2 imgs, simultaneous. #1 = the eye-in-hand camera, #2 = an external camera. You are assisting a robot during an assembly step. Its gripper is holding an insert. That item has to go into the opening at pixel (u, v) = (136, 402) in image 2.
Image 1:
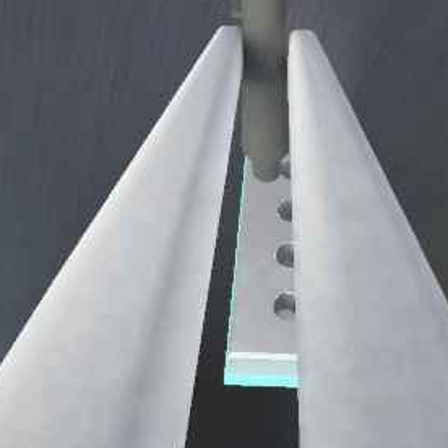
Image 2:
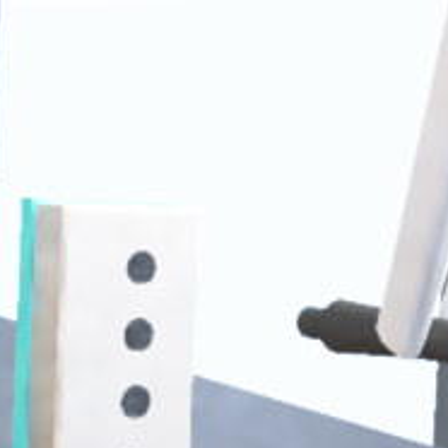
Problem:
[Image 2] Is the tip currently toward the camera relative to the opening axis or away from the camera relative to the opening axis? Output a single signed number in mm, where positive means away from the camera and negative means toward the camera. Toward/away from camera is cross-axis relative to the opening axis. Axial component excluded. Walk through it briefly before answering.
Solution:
Image 2: tip at [308, 322], opening at [136, 402]
Image 1: tip at [266, 170], opening at [290, 209]
Let g be the gap along the axis, d the offset away from image 2's camera, and s the offset downward in image 2
s ≈ -20.4 mm
In image 2 it looks 28.2 mm out along the axis: 0.55 g + 0.84 d + 0.03 s = 28.2
In image 1 it looks -5.5 mm across the axis (right is positive): -1.0 d + 0.09 s = -5.5
Solving: g = 46.8 mm, d = 3.7 mm
Final answer: +3.7
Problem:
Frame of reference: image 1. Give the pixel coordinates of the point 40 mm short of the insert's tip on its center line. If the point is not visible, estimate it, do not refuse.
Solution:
[264, 28]
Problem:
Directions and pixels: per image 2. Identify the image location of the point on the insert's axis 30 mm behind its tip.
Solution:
[413, 336]
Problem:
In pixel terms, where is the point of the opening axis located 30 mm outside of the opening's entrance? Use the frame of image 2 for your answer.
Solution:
[221, 419]
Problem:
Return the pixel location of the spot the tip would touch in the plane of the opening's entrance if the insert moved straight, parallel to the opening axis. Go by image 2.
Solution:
[168, 302]
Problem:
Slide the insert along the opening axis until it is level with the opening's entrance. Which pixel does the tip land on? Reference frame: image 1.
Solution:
[262, 279]
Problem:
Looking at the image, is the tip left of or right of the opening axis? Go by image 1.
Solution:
left
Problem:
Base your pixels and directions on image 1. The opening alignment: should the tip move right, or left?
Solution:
right
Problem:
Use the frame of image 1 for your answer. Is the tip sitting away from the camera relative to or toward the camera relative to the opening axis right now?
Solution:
toward
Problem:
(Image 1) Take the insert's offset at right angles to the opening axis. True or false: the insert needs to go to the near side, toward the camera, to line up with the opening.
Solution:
False
